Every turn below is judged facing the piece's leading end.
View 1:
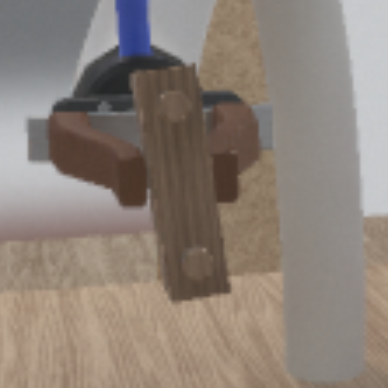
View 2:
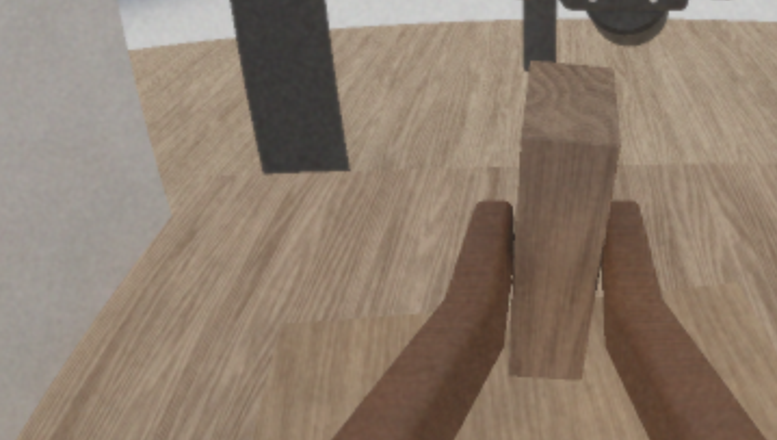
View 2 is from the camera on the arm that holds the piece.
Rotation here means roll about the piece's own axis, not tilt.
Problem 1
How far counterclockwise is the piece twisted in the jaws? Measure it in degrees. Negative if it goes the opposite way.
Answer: +6
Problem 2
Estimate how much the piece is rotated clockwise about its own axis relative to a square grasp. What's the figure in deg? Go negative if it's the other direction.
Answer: -6
